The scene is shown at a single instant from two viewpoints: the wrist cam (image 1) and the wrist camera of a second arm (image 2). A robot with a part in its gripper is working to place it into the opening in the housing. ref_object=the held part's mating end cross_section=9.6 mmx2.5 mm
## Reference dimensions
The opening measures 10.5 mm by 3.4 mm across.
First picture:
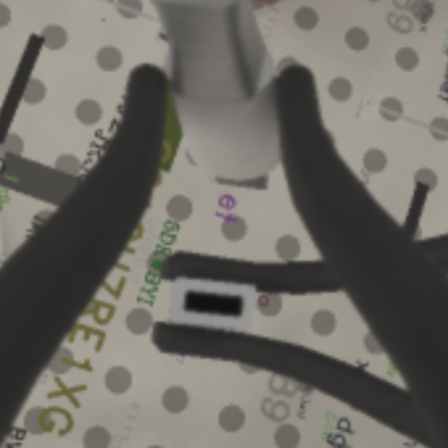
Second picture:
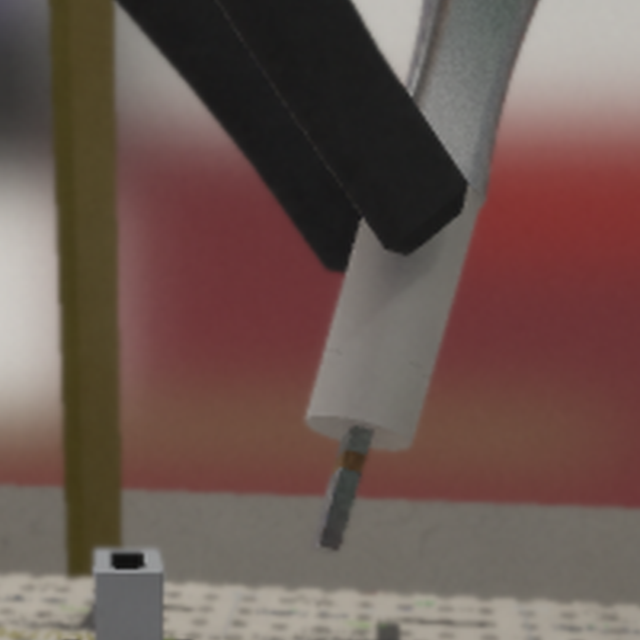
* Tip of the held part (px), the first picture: [243, 181]
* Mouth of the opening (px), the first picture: [213, 303]
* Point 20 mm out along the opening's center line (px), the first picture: [221, 299]
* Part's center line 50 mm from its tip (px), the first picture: [213, 38]
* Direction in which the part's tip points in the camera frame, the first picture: [0.07, 0.47, 0.88]
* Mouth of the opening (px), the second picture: [127, 559]
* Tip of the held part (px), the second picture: [324, 550]
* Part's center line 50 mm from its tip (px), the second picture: [442, 131]
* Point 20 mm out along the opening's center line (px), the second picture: [126, 389]
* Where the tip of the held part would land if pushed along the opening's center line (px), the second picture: [324, 563]
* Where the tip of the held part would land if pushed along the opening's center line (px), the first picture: [242, 182]
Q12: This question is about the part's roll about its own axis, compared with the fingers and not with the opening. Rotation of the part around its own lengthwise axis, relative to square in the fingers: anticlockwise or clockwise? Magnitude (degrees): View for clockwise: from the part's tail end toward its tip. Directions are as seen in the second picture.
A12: Clockwise, 11.5°
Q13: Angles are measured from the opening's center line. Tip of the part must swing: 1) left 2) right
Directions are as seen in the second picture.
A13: 2
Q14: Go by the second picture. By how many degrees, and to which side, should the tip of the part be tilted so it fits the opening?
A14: 14.5° to the right
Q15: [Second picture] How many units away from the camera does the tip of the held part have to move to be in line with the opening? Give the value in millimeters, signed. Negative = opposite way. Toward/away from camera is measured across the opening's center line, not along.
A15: +0.7
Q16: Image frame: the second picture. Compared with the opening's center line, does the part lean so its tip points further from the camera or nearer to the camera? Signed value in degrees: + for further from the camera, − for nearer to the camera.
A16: -13.9
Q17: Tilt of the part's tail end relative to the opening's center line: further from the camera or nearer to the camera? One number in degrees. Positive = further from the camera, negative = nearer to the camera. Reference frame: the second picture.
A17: +13.9
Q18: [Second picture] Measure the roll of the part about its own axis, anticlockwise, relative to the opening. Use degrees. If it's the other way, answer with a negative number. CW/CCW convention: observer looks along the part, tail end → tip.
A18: -5.0
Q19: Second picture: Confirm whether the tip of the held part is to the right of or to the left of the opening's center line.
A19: Right
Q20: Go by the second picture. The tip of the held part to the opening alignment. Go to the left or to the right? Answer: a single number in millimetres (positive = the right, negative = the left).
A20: -23.5
